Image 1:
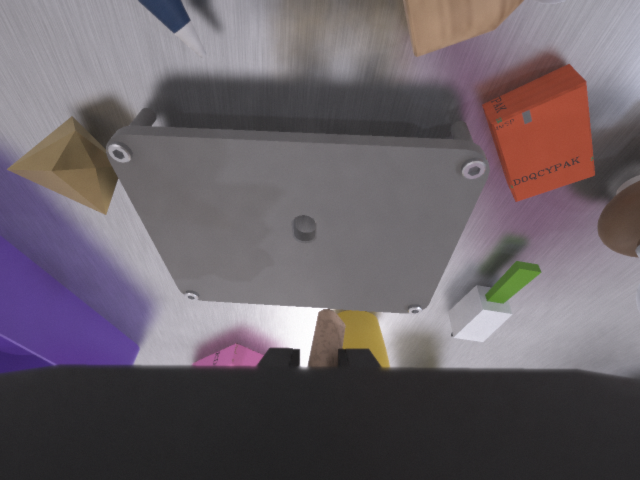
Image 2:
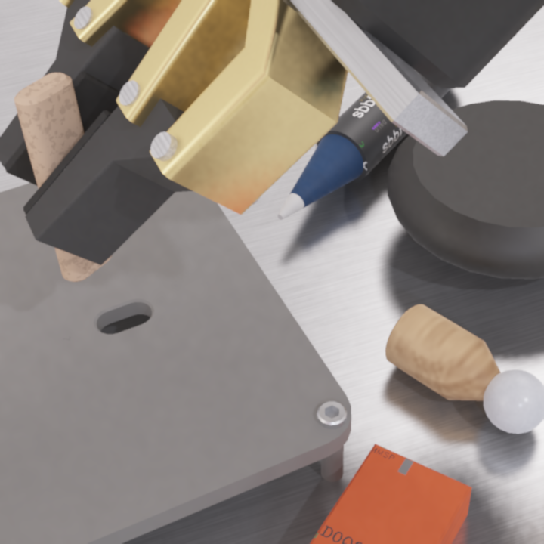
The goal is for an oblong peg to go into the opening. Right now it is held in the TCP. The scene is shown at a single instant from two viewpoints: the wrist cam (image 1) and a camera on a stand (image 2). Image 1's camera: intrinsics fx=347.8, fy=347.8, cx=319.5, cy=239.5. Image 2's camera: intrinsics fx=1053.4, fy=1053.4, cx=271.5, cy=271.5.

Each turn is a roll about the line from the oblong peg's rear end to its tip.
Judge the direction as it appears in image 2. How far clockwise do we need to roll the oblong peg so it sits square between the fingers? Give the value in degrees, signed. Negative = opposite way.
27
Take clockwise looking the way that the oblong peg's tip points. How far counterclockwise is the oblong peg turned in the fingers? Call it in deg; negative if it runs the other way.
27
